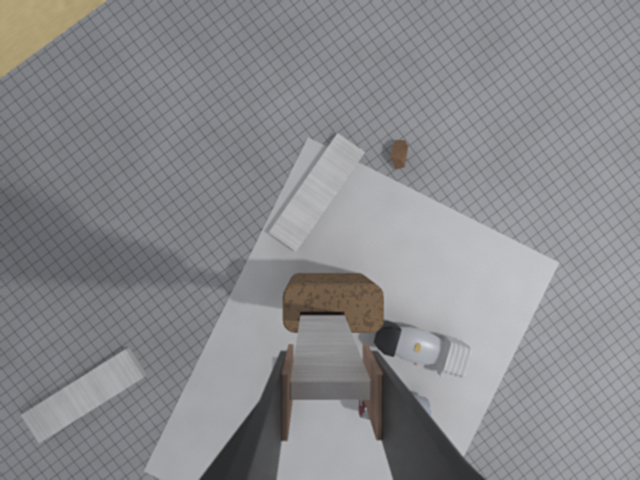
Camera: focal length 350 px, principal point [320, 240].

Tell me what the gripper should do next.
It's lined up and straight, so push it straight in.
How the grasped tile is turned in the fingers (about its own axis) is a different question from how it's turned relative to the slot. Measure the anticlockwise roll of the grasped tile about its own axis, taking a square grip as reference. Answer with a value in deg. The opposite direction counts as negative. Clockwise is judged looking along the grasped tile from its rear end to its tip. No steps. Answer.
0
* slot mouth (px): [322, 317]
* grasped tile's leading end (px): [322, 320]
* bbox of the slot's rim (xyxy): [300, 311, 344, 323]
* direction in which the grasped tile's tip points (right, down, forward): [-0.02, -0.01, 1.00]
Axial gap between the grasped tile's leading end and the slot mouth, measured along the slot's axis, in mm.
Unclear when looking along the axis: probably 1 to 24 mm. A look from the side would settle it.
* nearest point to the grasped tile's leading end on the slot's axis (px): [322, 320]
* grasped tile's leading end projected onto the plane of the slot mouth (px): [322, 317]
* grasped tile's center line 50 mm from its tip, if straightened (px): [325, 346]
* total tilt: 0°
